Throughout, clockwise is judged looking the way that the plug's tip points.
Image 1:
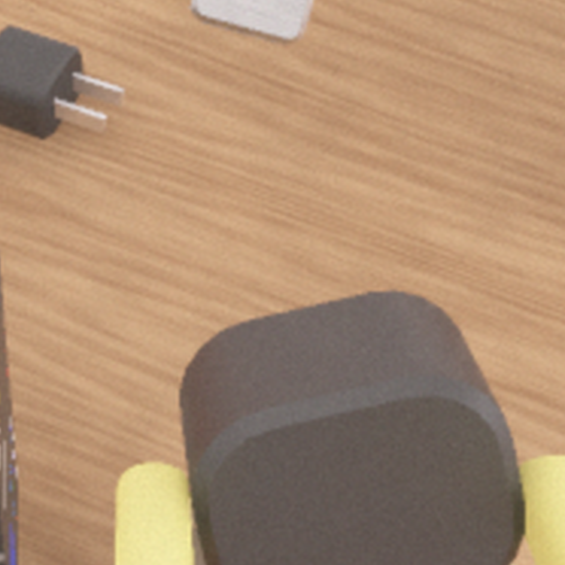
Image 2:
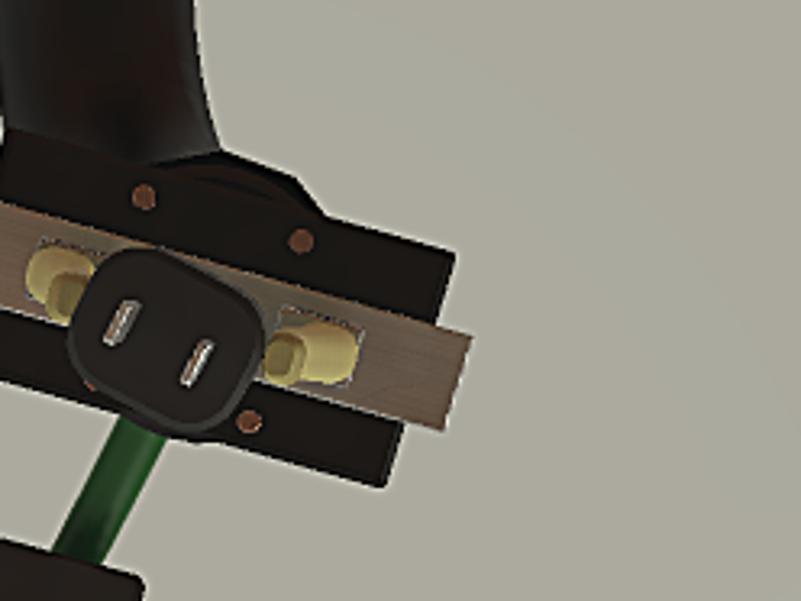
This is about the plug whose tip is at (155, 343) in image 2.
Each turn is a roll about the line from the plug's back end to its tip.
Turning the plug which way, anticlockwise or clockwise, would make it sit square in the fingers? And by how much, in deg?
clockwise, 12°

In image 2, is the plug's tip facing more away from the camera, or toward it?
toward
